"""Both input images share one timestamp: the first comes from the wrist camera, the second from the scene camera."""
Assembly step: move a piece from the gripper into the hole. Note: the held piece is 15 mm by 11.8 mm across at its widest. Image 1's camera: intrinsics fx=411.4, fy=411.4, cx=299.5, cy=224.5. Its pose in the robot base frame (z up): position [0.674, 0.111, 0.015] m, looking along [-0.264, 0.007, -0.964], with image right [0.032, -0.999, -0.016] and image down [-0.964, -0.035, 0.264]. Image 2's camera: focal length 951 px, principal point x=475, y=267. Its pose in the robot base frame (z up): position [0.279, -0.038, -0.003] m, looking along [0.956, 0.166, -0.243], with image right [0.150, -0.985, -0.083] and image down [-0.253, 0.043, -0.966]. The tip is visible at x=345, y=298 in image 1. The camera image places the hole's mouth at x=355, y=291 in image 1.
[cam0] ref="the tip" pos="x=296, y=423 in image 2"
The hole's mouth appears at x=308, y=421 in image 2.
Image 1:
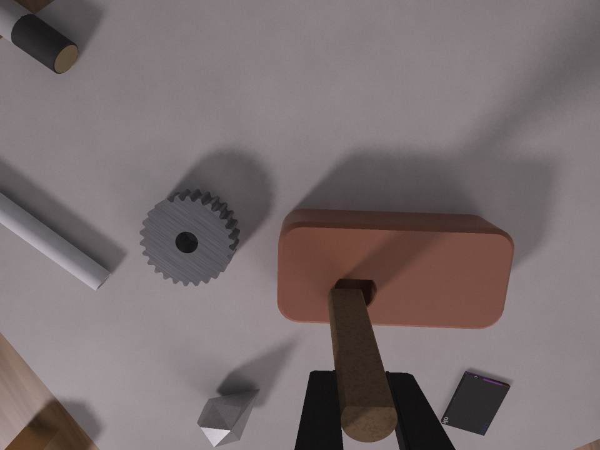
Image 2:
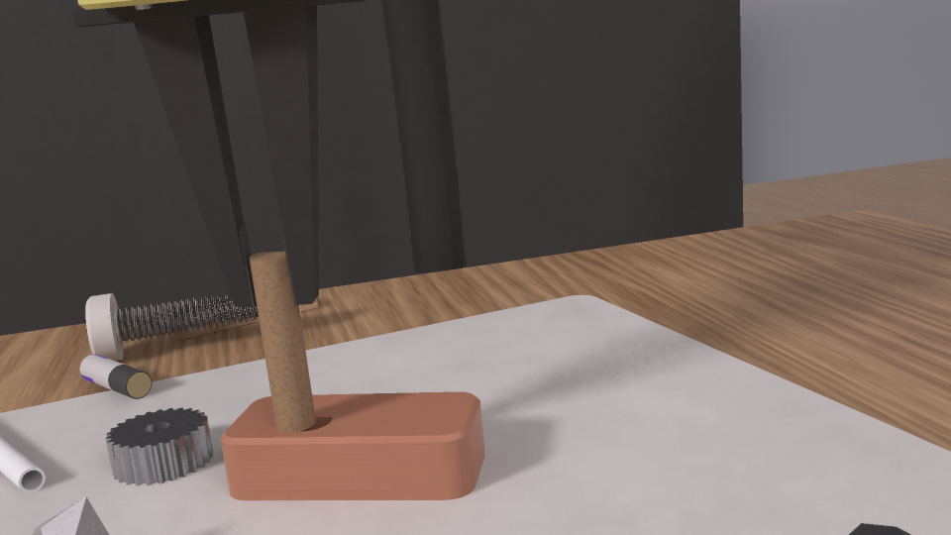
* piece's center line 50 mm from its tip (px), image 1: x=360, y=377
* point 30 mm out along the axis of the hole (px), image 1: x=364, y=328
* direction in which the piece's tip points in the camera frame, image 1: [0.01, -0.31, 0.95]
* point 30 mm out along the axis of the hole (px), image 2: x=298, y=347
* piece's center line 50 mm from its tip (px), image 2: x=277, y=299
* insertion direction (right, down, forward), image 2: [0.08, 0.97, 0.24]
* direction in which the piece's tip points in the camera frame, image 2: [0.08, 0.95, 0.29]
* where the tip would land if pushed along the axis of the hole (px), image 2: x=296, y=424
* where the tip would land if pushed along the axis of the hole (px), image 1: x=345, y=297
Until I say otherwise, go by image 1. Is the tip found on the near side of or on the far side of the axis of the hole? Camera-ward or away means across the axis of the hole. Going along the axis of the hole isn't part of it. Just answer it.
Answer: far side
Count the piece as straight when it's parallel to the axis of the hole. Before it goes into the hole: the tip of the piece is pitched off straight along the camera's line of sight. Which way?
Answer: Toward the lens
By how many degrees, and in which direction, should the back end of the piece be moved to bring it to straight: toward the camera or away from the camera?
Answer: 3°, toward the camera
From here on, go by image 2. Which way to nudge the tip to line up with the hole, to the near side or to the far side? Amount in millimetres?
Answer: far side, 1 mm
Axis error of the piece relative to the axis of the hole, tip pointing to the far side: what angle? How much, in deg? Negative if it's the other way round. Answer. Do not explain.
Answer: +3
